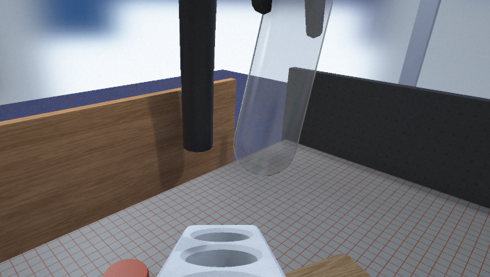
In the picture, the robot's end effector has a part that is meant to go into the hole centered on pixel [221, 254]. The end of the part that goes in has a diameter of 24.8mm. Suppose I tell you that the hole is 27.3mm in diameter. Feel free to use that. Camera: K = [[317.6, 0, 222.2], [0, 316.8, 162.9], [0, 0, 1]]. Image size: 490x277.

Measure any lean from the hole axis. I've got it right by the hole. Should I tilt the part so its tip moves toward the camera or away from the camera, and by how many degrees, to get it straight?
Tip toward the camera, 5°

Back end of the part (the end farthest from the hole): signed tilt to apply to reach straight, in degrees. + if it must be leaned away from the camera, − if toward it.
5°

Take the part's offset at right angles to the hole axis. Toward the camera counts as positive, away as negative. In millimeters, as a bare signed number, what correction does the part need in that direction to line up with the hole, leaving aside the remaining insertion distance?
6.4

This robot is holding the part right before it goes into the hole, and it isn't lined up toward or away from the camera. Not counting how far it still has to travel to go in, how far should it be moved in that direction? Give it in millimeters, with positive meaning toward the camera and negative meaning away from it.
+6.4 mm

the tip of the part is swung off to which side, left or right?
left

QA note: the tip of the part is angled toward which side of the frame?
Left

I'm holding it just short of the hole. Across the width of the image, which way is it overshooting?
To the right.

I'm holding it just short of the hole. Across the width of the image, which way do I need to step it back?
To the left.

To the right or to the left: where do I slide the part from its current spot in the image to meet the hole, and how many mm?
To the left, 14.2 mm
